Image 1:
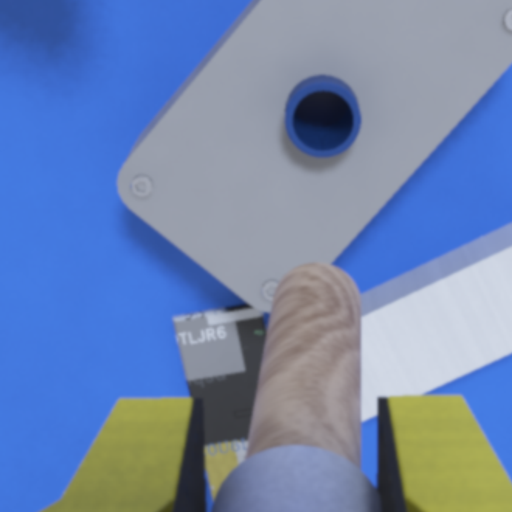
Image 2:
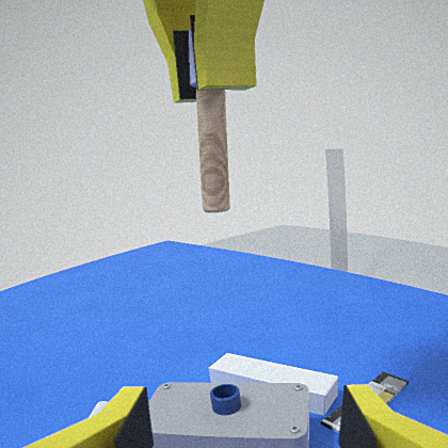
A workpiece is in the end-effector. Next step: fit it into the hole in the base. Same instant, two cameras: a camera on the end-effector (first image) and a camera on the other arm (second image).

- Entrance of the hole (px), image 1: (323, 120)
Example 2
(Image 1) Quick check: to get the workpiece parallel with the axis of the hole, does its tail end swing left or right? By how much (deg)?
3° right
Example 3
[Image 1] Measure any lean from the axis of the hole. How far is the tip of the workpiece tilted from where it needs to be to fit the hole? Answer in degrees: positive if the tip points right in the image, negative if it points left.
+3°
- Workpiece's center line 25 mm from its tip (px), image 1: (309, 387)
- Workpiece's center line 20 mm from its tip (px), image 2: (213, 162)
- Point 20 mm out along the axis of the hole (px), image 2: (219, 355)
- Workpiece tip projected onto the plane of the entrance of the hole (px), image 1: (309, 152)
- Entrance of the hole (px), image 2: (224, 391)
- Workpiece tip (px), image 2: (216, 211)
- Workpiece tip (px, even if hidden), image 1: (317, 301)
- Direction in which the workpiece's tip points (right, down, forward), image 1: [0.05, -0.32, 0.95]
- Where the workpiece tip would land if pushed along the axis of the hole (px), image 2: (238, 389)
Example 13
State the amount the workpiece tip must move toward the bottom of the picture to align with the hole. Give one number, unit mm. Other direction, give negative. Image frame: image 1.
-6.2
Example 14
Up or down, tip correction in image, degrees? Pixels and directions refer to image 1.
Down 2°
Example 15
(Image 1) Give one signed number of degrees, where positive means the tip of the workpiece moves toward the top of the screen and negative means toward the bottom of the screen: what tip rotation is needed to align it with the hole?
-2
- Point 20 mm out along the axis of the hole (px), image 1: (325, 143)
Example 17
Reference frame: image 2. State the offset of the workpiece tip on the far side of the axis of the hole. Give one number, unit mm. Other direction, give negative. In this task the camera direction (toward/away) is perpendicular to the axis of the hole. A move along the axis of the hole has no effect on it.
+0.4
